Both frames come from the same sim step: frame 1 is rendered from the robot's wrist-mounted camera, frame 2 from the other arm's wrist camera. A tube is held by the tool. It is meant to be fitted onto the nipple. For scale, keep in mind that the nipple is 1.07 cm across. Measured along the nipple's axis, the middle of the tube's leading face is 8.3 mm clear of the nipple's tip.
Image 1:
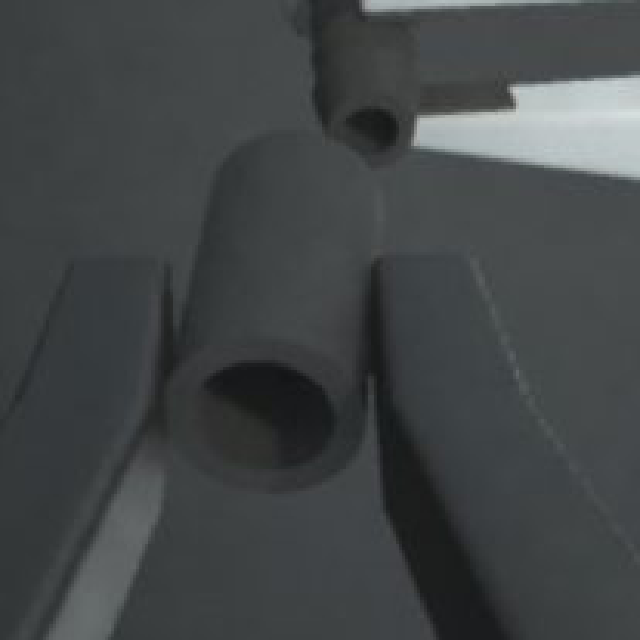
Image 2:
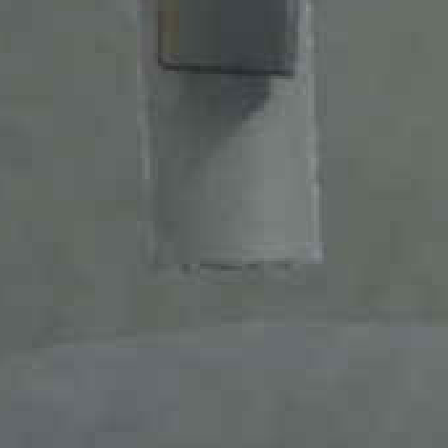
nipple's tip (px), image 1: (370, 131)
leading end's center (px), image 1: (296, 203)
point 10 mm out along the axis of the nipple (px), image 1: (375, 189)
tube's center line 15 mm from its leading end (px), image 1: (281, 303)
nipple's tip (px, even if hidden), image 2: (266, 365)
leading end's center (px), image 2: (235, 266)
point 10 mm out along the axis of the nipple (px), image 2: (261, 253)
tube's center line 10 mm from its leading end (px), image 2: (229, 156)
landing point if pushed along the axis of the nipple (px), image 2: (240, 355)
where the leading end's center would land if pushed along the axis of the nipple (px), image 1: (295, 154)
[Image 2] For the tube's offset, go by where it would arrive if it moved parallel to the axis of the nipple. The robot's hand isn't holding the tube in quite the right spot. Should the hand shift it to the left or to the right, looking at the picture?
It should shift it to the right.
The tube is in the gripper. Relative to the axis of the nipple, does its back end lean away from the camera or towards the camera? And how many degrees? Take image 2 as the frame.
5.6 degrees away
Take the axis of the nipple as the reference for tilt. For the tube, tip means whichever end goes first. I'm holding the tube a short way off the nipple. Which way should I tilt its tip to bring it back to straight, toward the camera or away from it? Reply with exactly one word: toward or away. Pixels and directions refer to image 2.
away
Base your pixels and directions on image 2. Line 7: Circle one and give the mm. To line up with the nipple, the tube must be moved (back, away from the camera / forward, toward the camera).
Forward, toward the camera, 7.1 mm
